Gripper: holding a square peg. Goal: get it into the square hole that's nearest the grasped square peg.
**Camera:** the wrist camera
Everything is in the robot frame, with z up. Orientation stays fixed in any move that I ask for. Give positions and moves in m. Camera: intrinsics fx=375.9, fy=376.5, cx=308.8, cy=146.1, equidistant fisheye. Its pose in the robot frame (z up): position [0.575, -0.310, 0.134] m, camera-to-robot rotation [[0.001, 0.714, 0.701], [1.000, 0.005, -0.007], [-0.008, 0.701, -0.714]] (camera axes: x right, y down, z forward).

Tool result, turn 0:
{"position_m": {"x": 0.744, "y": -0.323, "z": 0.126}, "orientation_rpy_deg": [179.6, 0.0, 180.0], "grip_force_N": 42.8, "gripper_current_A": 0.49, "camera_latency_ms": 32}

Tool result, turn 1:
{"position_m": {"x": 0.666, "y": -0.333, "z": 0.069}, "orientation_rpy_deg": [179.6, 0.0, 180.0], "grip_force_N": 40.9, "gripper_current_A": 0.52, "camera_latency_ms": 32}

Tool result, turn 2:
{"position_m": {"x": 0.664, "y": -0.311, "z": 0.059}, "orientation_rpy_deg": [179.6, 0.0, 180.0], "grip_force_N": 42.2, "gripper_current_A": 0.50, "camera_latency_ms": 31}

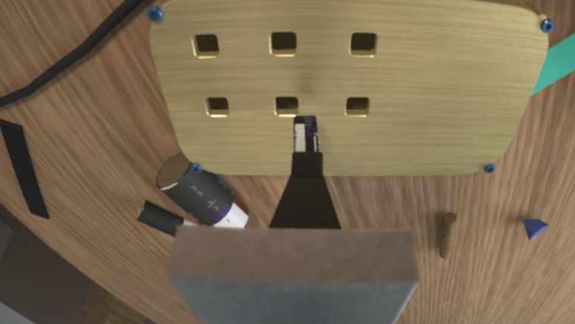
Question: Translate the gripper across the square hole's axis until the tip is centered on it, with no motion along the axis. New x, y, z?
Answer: {"x": 0.664, "y": -0.318, "z": 0.059}
